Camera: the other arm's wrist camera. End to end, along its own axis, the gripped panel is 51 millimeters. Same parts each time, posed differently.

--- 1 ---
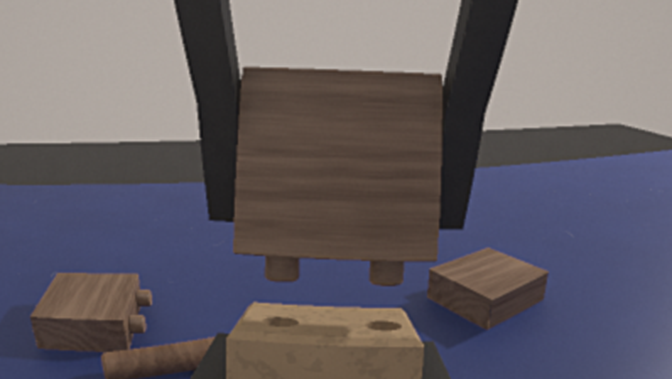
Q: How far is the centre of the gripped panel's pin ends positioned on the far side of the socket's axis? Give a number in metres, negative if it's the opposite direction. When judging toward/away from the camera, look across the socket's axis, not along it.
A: 0.0000

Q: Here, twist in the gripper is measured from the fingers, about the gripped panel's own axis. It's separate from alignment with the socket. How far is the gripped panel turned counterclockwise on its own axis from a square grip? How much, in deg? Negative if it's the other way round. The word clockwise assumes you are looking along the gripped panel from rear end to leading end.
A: 0

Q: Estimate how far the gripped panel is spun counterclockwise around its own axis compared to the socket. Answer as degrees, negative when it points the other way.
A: 0

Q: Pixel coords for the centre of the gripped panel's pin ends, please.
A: (333, 282)

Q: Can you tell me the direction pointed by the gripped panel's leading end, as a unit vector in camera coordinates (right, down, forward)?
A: [-0.04, 0.99, -0.14]

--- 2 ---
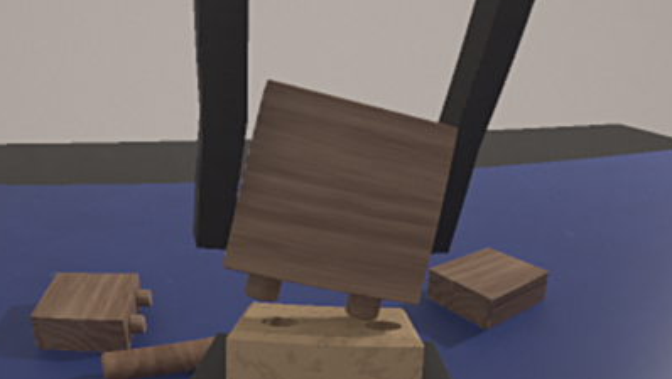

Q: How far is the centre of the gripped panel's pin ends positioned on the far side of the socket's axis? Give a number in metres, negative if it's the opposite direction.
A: 0.0001

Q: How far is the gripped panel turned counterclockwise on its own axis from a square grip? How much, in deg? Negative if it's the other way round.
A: -12

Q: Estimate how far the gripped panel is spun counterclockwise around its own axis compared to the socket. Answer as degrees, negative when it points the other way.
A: 10

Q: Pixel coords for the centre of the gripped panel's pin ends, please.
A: (311, 307)

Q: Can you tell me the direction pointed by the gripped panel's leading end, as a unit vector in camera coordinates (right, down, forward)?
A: [-0.23, 0.96, -0.13]

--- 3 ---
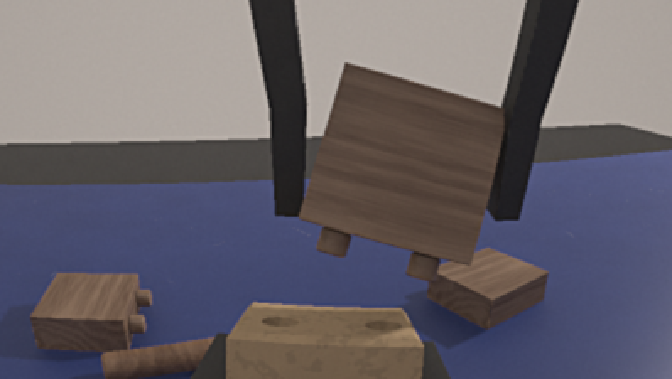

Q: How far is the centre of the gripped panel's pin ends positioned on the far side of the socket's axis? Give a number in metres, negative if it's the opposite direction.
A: 0.0157

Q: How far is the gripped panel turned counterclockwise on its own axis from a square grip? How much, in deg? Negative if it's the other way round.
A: -2

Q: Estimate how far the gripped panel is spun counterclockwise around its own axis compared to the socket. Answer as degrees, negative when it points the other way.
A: 0

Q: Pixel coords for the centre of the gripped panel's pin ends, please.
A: (375, 266)

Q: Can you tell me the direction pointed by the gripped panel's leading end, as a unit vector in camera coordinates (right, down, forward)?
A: [-0.28, 0.94, -0.21]

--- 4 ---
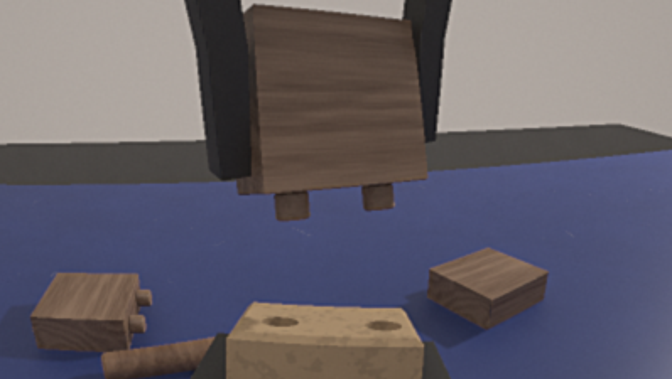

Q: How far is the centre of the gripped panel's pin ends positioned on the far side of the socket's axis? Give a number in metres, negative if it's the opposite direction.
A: 0.0061

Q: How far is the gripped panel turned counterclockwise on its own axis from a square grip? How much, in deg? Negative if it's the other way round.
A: 0

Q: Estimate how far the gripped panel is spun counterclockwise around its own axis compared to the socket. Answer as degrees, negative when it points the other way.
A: 31

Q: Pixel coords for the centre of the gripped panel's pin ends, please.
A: (338, 214)

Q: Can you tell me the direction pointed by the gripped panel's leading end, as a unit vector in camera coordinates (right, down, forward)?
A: [0.08, 0.99, -0.14]

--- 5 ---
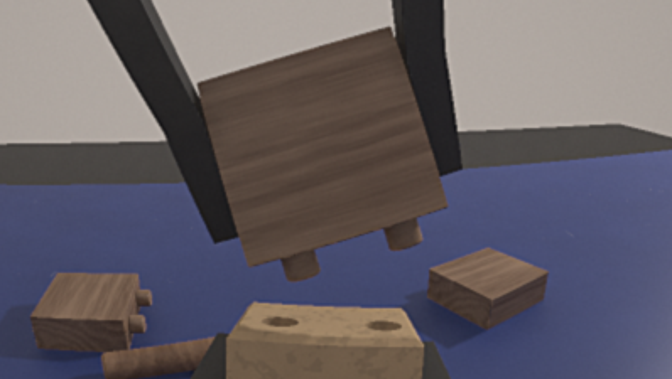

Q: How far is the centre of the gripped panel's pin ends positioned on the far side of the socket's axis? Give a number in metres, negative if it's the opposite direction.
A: -0.0025

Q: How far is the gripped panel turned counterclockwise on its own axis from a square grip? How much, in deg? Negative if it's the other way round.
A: 0

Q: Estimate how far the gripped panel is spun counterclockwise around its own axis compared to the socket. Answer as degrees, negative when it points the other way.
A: 1

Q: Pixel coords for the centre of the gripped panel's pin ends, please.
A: (355, 262)

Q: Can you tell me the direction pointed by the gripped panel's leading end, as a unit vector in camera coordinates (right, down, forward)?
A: [0.29, 0.95, -0.13]

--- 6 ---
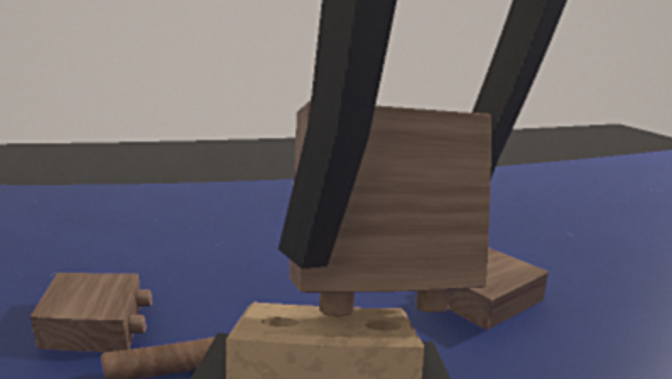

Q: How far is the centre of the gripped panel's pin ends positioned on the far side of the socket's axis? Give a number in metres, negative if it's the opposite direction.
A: 0.0036

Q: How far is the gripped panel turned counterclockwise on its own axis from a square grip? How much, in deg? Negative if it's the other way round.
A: -31

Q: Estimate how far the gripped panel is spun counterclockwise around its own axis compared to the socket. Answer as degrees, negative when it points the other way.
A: 13

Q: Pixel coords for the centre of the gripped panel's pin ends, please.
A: (385, 311)

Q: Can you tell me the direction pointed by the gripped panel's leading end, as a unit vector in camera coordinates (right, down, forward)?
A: [-0.04, 0.99, -0.16]

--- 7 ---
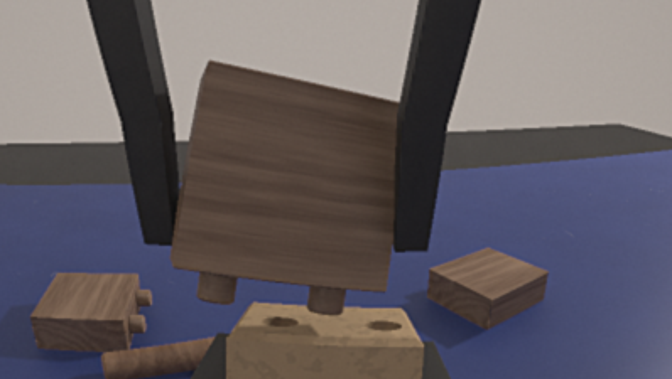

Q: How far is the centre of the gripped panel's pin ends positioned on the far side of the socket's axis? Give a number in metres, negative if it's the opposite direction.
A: -0.0110

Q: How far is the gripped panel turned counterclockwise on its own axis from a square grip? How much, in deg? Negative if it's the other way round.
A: 20

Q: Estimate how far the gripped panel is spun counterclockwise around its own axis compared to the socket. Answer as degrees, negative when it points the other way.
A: 19

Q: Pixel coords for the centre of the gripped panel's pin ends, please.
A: (271, 307)

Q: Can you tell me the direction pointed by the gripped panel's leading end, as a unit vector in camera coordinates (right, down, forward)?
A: [-0.14, 0.96, -0.23]

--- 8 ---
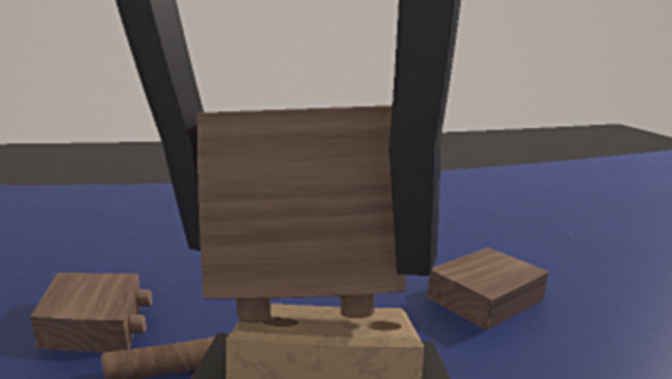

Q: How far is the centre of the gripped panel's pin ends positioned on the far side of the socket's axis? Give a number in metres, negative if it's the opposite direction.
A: 0.0001

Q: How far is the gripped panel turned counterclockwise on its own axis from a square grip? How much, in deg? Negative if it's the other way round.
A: 25

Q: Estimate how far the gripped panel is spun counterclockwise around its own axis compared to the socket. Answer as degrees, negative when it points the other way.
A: 3

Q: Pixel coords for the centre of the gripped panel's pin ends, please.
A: (305, 317)

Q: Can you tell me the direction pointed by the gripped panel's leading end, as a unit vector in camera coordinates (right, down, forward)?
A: [0.04, 0.99, -0.15]
